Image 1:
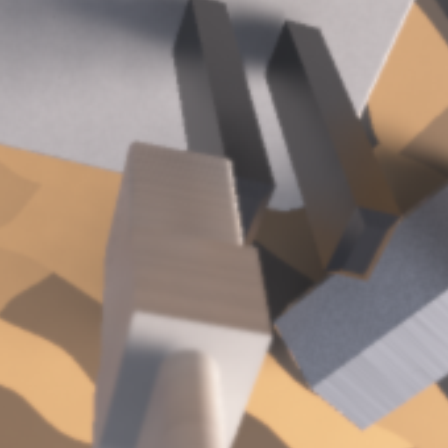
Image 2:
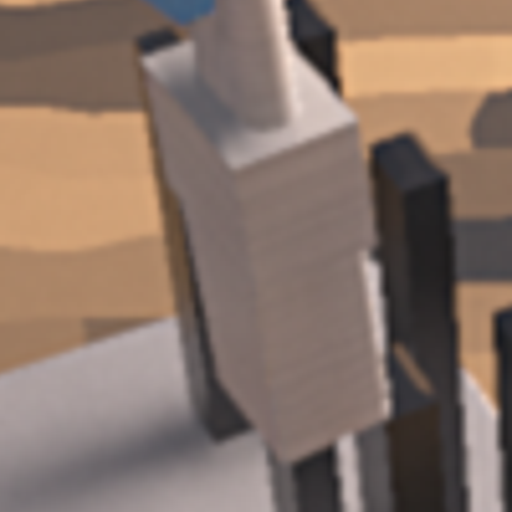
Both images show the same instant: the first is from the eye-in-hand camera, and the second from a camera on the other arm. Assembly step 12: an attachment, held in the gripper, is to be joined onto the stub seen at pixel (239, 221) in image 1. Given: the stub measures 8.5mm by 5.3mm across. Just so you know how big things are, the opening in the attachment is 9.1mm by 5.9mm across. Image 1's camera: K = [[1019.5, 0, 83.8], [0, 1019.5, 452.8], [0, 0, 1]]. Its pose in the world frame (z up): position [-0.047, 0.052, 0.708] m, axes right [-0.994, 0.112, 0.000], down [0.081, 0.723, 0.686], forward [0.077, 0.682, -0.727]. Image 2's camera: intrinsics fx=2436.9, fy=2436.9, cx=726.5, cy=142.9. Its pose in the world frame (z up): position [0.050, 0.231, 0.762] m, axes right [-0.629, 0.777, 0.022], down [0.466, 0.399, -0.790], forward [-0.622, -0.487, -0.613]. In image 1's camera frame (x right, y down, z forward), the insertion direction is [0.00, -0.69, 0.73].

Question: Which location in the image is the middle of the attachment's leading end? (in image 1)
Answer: (165, 209)

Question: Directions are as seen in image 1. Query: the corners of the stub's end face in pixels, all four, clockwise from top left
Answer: (237, 195), (261, 200), (241, 247), (218, 242)

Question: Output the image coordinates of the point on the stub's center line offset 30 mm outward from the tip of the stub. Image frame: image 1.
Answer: (278, 405)

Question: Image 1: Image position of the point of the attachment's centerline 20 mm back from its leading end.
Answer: (170, 316)

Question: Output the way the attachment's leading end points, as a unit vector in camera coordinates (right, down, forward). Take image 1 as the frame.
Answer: [0.04, -0.66, 0.75]

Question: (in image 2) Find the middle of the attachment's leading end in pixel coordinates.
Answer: (303, 396)

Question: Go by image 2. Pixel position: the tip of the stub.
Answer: (391, 371)

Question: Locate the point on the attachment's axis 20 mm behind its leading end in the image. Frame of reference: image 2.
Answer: (271, 221)

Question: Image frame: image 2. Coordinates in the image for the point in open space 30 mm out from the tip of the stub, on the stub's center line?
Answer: (368, 102)

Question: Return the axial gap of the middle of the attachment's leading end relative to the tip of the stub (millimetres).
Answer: 1

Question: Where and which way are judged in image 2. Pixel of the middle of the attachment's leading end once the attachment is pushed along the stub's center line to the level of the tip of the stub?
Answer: (304, 403)

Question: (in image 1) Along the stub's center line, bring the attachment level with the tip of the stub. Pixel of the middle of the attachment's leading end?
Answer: (165, 205)

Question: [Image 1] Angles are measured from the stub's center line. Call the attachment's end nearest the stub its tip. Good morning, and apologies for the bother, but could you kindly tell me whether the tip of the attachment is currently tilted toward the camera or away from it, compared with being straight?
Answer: Away

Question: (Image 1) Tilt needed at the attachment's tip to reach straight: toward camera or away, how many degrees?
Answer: Toward, 2.2°

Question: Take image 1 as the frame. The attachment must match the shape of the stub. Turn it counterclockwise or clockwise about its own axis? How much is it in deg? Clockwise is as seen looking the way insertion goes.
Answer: 3.9 deg clockwise

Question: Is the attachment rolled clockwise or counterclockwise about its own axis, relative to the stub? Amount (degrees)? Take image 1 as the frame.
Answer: 3.9 deg counterclockwise

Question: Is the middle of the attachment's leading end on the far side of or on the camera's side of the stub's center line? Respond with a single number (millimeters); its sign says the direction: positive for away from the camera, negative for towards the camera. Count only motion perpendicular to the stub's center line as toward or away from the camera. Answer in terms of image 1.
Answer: -4

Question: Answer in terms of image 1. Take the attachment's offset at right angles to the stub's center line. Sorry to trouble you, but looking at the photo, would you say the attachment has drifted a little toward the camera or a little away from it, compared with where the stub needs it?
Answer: toward

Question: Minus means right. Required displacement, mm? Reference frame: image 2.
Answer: -8 mm

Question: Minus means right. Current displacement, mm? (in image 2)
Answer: 8 mm

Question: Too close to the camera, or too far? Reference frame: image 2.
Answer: Too close.

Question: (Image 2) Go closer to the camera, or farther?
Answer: Farther.

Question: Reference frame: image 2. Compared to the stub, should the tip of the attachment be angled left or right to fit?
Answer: Left.

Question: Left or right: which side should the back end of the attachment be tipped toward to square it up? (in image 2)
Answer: Right
